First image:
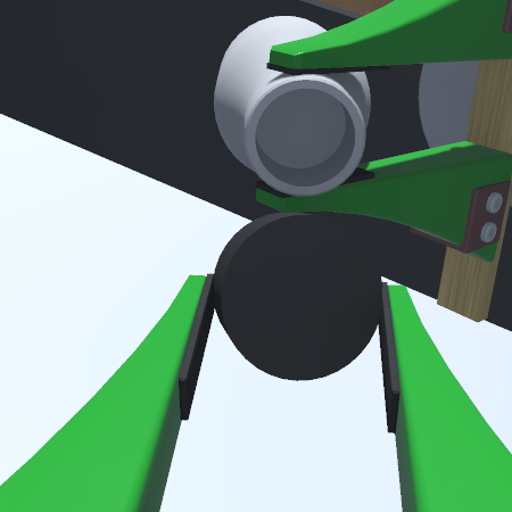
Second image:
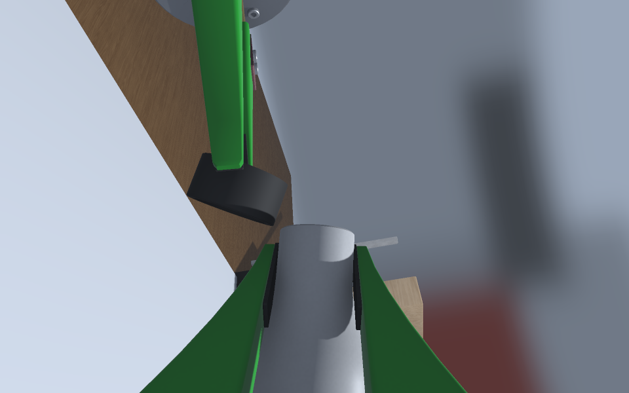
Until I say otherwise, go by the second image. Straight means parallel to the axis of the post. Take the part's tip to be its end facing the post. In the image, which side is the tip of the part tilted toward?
Left
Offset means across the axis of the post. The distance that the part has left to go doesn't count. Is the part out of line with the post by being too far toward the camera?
No
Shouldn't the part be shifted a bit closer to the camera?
Yes
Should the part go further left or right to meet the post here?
right
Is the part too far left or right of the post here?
left
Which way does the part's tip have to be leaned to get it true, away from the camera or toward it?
Toward
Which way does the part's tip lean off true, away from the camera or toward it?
Away
